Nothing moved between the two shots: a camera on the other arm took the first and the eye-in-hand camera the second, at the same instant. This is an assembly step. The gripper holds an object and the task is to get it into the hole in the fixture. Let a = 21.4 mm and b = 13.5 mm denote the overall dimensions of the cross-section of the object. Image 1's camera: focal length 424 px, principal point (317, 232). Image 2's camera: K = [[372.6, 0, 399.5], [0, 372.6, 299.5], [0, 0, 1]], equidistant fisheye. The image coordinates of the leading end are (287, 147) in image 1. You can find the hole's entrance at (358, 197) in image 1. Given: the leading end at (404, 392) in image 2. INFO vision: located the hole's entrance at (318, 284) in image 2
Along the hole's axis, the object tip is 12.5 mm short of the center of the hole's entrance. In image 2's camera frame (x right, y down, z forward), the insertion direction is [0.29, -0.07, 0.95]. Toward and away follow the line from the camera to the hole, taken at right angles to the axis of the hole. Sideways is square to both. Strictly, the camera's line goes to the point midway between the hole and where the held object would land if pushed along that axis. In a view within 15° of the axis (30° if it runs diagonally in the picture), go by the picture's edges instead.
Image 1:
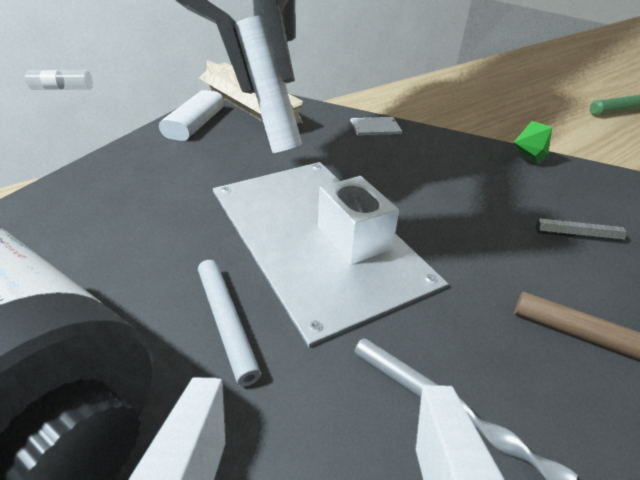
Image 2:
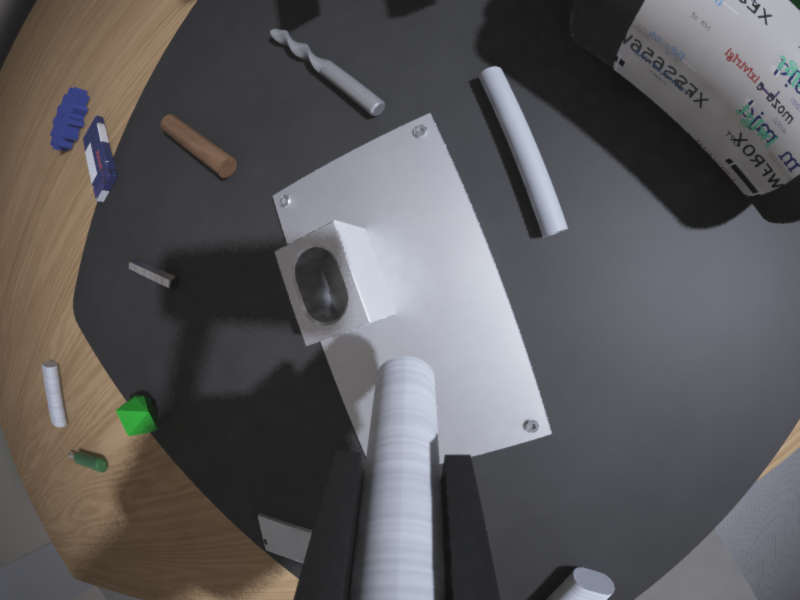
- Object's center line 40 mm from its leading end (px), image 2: (399, 550)
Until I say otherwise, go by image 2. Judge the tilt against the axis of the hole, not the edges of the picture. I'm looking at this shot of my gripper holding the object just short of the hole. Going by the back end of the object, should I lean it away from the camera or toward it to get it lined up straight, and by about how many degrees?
Away from the camera, 4°
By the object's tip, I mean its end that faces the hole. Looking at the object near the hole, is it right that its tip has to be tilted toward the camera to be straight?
Yes
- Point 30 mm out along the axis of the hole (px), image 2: (251, 289)
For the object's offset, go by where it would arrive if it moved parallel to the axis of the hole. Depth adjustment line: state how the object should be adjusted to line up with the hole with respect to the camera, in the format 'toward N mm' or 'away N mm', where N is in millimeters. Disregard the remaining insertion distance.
away 18 mm
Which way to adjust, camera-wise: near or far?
Far.
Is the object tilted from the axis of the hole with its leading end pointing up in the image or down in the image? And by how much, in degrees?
Up, 28°
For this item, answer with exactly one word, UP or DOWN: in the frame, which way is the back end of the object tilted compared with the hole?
DOWN
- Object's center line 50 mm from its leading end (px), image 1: (255, 34)
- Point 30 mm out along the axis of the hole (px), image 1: (364, 135)
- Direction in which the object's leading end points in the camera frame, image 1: [0.26, 0.93, 0.27]
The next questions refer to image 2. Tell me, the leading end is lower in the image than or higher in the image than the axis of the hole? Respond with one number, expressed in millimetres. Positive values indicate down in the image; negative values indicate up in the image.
34
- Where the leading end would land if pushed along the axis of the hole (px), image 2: (418, 378)
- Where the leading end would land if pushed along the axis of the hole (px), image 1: (288, 171)
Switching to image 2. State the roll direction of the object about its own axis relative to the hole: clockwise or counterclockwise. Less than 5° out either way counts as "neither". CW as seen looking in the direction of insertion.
Clockwise
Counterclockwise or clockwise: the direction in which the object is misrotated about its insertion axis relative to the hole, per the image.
clockwise
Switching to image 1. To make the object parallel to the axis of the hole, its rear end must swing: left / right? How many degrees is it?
Right, 17°
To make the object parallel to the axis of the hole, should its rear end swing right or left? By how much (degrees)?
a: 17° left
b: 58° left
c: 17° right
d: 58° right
c
